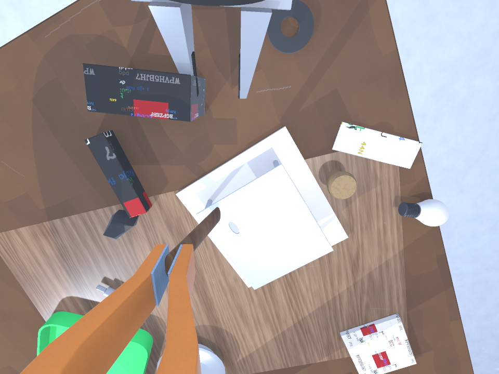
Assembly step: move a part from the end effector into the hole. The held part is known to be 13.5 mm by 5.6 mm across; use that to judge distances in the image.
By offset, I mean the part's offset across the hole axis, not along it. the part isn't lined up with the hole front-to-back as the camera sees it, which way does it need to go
back, away from the camera

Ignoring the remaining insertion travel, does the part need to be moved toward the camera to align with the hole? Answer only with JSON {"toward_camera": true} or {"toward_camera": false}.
{"toward_camera": false}

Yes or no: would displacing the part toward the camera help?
No

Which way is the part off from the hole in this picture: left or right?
left

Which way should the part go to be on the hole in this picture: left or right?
right

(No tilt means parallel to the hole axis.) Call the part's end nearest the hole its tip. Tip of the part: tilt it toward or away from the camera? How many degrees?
Toward, 8°

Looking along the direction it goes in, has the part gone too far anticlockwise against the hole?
No

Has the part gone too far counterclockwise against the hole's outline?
No

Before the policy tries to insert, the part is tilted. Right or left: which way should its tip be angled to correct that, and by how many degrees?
Left, 10 degrees

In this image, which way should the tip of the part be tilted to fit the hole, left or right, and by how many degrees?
Left, 10 degrees

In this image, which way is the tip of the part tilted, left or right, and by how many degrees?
Right, 10 degrees
